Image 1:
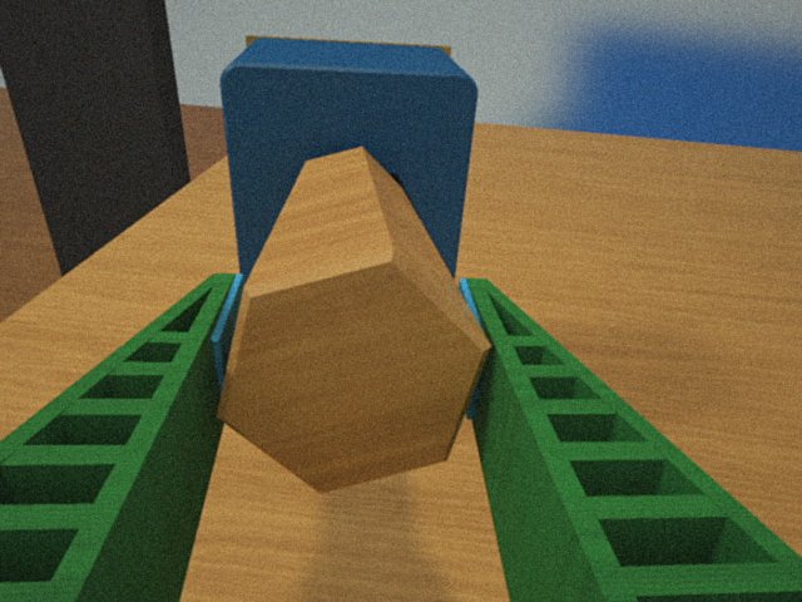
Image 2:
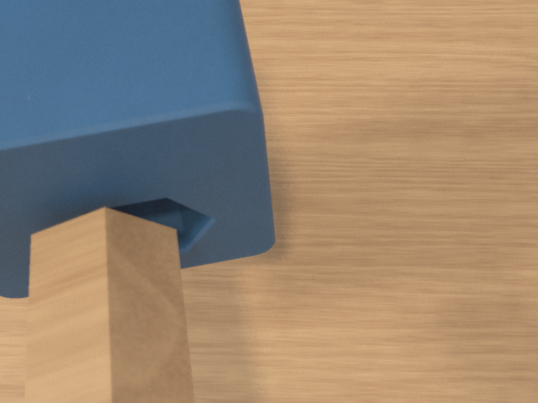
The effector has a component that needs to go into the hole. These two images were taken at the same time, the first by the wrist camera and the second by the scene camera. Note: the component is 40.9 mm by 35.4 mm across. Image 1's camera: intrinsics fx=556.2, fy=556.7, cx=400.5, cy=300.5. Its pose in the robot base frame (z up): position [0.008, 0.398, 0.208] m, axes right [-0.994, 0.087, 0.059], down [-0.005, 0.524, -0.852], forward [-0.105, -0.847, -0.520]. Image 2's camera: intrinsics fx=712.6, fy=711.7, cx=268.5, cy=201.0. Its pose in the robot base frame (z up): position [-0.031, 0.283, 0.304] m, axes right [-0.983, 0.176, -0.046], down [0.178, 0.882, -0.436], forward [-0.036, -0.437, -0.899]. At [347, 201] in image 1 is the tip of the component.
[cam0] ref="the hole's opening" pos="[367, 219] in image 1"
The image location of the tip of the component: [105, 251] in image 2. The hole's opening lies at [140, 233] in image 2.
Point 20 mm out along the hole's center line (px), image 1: [369, 241]
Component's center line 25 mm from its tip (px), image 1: [348, 216]
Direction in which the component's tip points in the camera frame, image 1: [-0.10, -0.36, 0.93]
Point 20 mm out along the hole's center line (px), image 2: [147, 300]
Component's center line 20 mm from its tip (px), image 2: [108, 318]
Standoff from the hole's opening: 8.0 mm
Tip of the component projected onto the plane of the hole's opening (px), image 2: [103, 223]
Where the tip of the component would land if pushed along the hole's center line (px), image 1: [347, 193]
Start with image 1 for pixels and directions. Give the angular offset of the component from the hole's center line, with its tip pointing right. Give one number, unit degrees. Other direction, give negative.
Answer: -1
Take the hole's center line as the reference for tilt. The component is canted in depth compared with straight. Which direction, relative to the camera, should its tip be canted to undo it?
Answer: Toward the camera
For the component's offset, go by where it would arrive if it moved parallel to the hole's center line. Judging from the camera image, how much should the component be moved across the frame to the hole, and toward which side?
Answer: 7.0 mm toward the right
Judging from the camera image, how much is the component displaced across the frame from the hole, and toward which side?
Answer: 7.0 mm toward the left
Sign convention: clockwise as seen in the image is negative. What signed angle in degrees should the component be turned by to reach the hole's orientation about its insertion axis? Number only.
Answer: -16
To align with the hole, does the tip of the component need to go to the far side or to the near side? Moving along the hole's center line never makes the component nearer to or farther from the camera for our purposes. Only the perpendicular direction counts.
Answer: Far side
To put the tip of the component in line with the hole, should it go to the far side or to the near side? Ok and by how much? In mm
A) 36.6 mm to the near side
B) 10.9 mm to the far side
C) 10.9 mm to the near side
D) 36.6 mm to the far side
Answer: B
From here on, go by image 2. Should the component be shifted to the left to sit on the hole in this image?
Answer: No
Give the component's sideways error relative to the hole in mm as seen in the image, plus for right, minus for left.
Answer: -9.6 mm
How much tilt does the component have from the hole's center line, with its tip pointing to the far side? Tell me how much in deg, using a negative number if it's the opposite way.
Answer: 10
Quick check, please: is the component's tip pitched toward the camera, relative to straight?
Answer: No
